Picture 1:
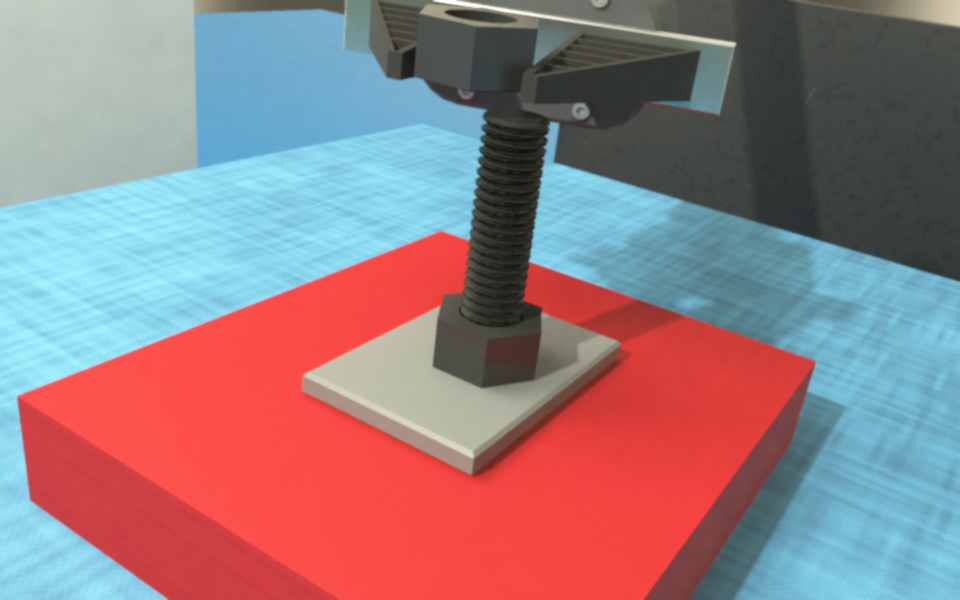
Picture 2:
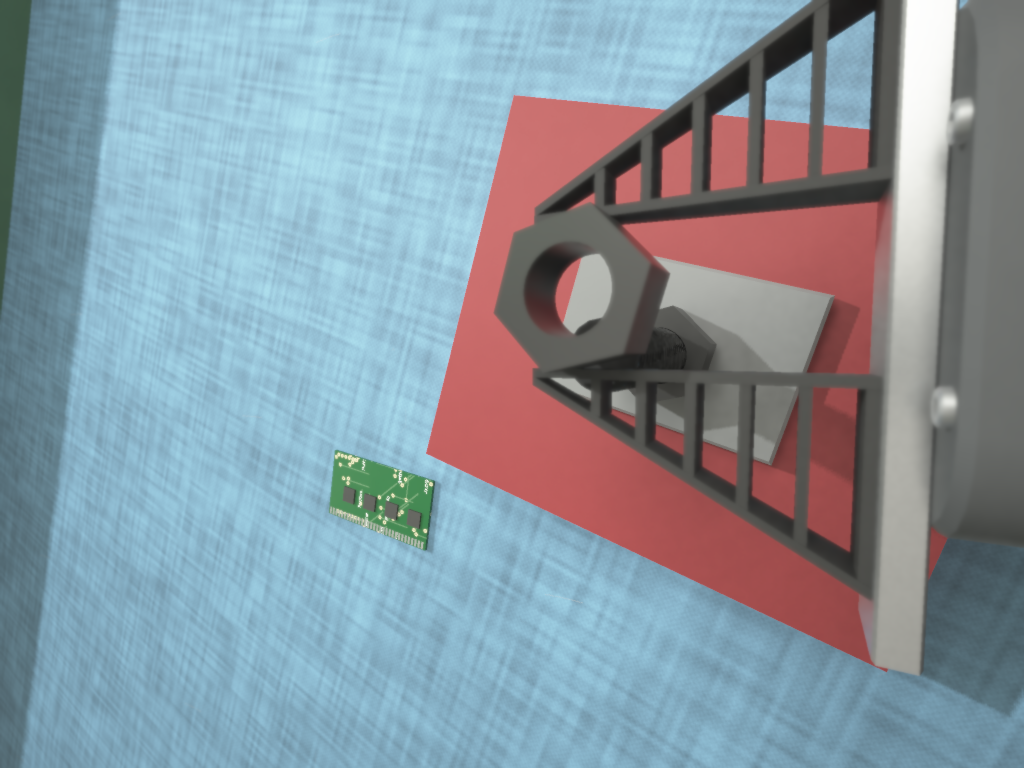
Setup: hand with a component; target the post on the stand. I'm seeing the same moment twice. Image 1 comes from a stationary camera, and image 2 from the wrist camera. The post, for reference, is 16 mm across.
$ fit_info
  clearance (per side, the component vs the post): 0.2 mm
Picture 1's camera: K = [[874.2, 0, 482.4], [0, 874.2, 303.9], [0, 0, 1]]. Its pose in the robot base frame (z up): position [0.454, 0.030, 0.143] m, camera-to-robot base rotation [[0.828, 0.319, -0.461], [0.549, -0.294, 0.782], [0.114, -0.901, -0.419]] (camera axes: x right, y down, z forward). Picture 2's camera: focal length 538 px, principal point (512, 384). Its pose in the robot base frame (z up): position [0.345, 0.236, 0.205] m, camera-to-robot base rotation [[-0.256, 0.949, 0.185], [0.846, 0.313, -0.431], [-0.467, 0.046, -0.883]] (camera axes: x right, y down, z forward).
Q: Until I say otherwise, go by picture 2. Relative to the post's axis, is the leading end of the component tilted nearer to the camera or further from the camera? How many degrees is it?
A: 1° nearer

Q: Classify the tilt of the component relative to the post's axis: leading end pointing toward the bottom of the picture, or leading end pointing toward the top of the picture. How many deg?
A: 1° up

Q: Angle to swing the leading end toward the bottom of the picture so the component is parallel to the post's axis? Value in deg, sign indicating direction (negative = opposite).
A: 1

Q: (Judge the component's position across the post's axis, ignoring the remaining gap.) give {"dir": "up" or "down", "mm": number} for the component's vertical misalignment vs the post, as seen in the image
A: {"dir": "up", "mm": 11}

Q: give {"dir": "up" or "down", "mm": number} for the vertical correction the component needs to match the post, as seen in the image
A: {"dir": "down", "mm": 11}

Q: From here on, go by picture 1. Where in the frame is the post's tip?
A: (517, 116)

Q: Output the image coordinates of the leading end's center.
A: (474, 78)

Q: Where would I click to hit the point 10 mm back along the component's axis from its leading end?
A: (479, 32)

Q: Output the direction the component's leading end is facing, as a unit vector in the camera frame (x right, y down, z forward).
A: [-0.11, 0.89, 0.44]

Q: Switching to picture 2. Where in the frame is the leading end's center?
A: (594, 297)

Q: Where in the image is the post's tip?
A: (601, 355)

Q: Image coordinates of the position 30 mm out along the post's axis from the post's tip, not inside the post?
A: (539, 355)

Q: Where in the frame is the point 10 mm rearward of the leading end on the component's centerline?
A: (574, 292)

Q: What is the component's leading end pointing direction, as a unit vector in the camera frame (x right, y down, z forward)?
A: [0.49, -0.05, 0.87]

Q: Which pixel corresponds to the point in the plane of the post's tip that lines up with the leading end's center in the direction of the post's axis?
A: (605, 300)

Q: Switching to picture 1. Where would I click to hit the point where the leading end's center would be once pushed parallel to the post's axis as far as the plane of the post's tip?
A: (470, 107)

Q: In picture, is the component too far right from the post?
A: No

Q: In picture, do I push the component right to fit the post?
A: Yes

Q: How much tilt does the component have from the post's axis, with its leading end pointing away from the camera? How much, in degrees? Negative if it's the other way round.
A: 1

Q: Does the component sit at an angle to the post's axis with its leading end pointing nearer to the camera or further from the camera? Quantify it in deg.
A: 1° further
